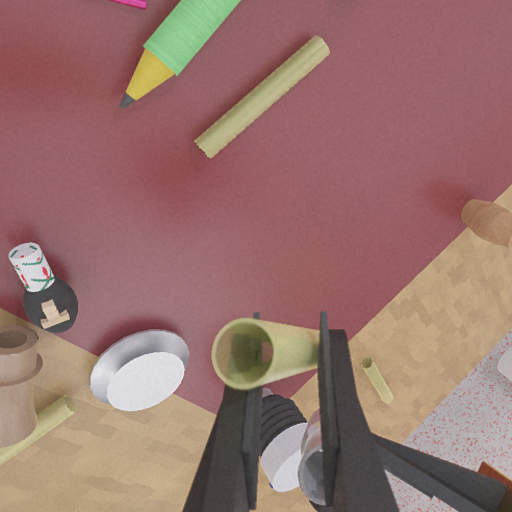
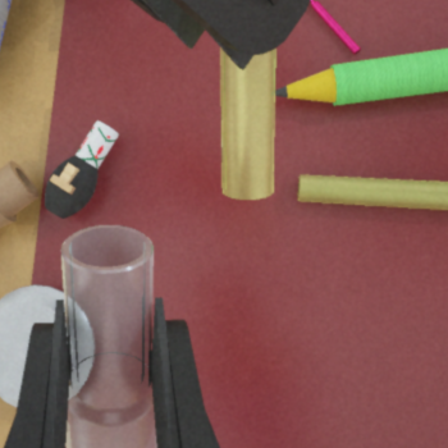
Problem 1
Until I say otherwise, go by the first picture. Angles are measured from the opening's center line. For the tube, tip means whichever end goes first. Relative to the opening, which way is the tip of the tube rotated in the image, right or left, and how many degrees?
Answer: Right, 7 degrees
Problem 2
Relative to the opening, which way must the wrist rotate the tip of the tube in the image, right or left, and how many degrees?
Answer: Left, 7 degrees
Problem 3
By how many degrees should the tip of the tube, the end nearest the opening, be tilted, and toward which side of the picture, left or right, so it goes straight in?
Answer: 7° to the left
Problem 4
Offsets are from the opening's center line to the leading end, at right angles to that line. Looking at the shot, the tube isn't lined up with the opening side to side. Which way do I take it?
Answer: Right
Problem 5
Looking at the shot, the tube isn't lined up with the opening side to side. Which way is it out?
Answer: Left
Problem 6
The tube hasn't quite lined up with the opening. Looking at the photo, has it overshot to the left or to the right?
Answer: It has overshot to the left.
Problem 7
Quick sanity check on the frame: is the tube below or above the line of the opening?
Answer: Above
